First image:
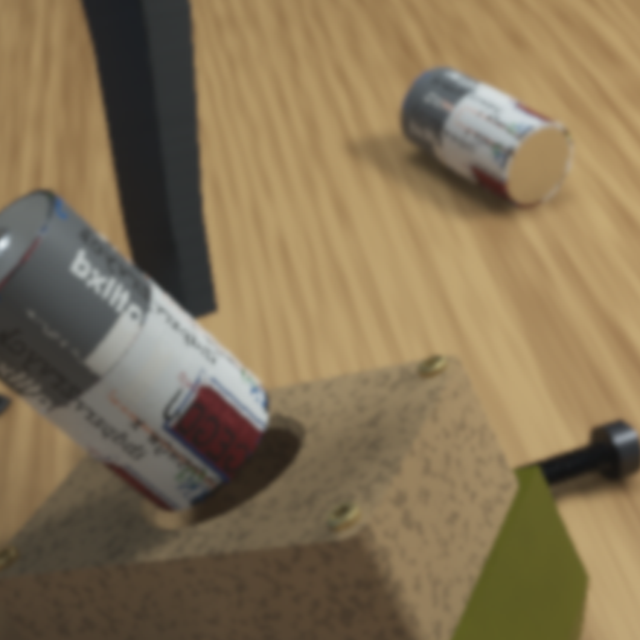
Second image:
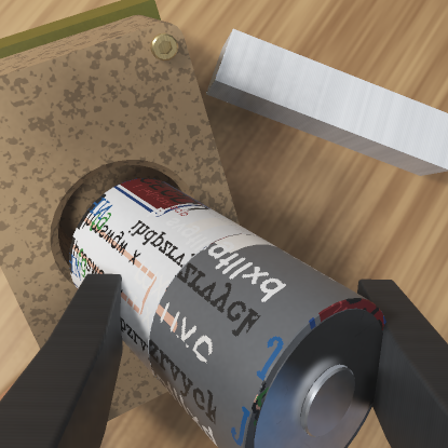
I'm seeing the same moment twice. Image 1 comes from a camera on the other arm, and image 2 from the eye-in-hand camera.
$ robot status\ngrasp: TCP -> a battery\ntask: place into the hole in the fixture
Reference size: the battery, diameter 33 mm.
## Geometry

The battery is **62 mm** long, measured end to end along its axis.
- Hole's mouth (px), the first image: (222, 469)
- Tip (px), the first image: (208, 444)
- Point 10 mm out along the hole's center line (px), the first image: (200, 430)
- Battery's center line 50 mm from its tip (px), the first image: (32, 292)
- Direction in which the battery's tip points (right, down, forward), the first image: [0.60, 0.63, 0.49]
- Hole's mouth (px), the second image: (128, 231)
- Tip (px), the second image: (132, 242)
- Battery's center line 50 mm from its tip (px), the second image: (276, 358)
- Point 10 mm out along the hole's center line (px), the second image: (135, 249)
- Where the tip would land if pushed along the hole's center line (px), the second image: (128, 231)
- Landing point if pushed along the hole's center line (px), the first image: (222, 469)
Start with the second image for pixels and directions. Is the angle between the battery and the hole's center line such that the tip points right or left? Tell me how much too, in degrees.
Left, 17°
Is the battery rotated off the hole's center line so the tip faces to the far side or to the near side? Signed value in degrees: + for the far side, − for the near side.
-8
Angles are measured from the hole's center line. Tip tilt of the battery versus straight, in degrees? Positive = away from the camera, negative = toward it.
-8°
